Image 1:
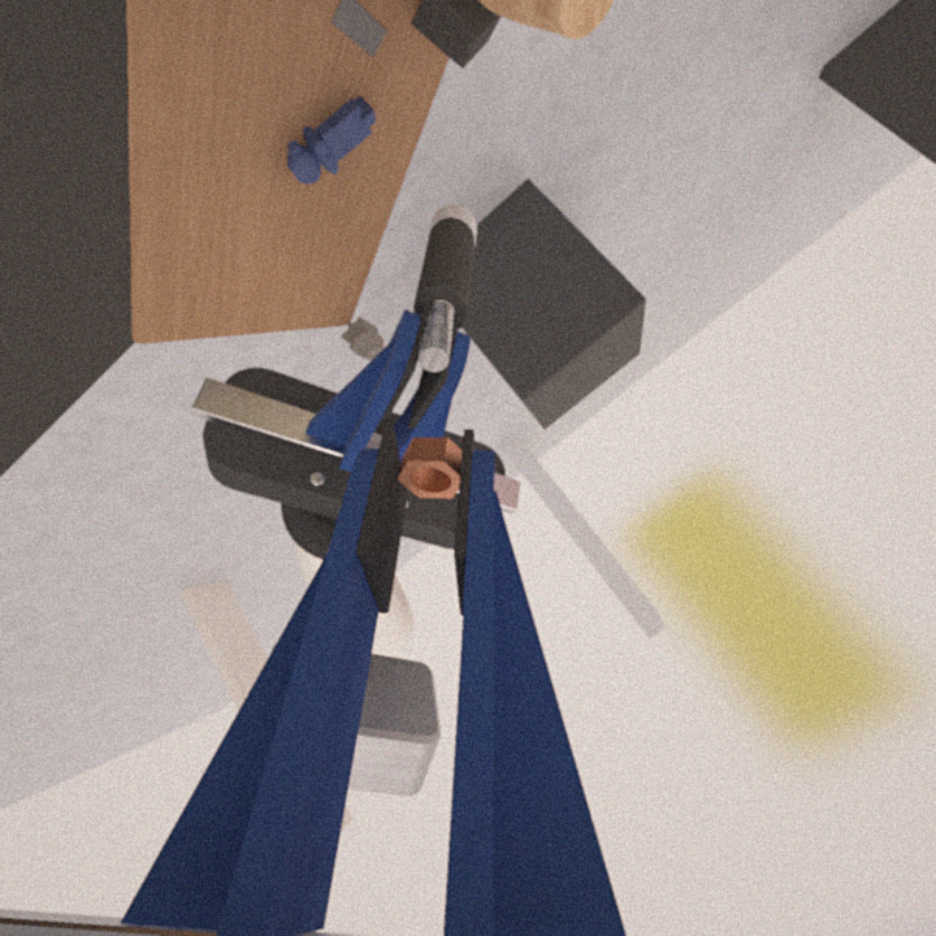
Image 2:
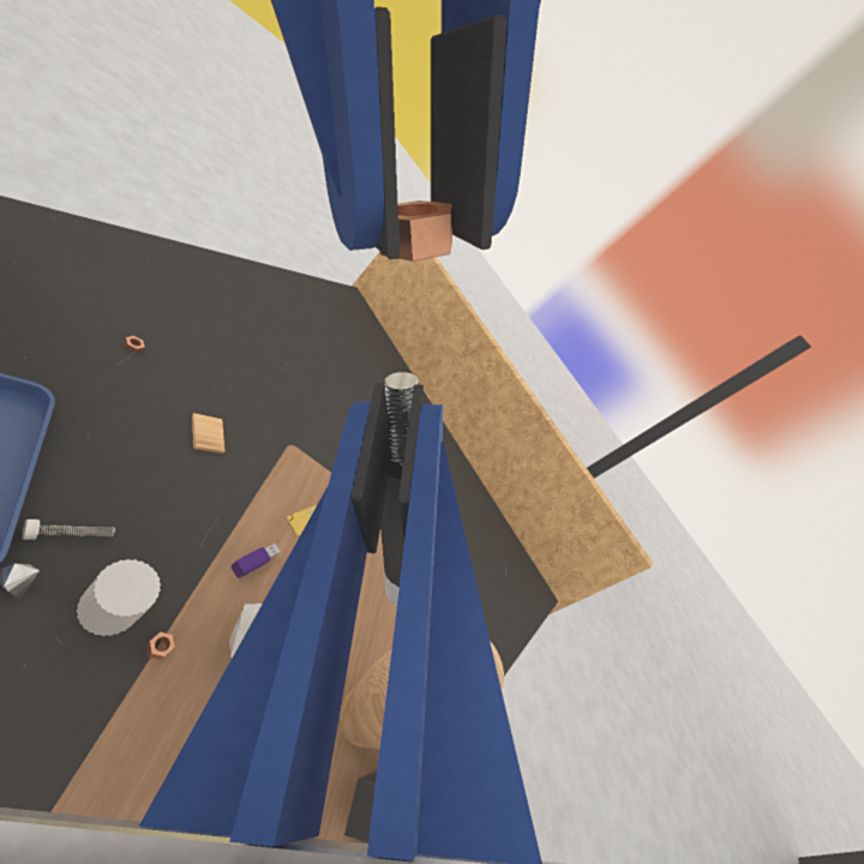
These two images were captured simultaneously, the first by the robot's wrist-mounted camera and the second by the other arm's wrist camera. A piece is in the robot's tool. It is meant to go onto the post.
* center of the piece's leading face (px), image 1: [435, 455]
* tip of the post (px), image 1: [433, 360]
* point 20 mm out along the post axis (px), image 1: [424, 415]
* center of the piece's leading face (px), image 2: [417, 249]
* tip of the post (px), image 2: [401, 379]
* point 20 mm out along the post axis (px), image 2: [397, 292]
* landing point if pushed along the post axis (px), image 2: [419, 385]
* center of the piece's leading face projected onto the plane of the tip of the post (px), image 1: [445, 372]
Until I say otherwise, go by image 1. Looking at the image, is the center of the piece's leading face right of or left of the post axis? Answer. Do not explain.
right
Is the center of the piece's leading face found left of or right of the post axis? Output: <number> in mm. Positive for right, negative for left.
4
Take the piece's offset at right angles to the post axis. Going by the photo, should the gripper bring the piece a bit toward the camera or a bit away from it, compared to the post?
A bit toward the camera, 3 mm.
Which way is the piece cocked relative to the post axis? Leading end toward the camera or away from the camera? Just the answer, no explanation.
toward
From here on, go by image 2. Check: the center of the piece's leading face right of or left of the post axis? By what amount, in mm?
right, 4 mm
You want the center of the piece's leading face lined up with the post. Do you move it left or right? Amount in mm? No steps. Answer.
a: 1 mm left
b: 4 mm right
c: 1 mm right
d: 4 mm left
d
